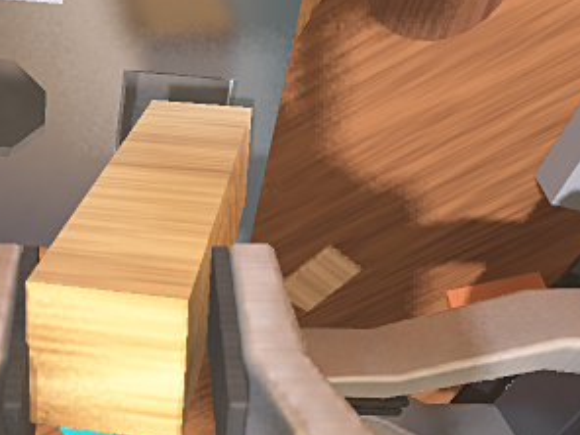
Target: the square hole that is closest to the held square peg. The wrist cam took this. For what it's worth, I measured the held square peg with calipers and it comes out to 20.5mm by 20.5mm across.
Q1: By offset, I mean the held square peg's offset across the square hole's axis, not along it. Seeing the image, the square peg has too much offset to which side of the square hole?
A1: The right
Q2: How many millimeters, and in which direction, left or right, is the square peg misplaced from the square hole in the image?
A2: 5 mm, right
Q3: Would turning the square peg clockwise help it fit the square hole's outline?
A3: Yes.
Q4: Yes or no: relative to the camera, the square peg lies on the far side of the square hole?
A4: No
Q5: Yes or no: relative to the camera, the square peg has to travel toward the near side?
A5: No
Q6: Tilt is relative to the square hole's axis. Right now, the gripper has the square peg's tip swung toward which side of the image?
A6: Right
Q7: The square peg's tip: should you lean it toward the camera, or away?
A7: toward
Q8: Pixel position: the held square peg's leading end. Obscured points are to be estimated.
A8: (199, 150)
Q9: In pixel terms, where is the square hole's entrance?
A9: (173, 123)
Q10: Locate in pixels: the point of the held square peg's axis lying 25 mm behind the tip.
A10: (181, 190)
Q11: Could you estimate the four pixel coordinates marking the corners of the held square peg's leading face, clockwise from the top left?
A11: (155, 102), (249, 109), (242, 198), (152, 190)
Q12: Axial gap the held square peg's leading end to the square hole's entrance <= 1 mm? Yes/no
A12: no
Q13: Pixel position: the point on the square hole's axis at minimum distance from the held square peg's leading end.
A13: (177, 169)
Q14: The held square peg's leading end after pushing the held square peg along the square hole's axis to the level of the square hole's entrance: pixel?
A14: (194, 106)
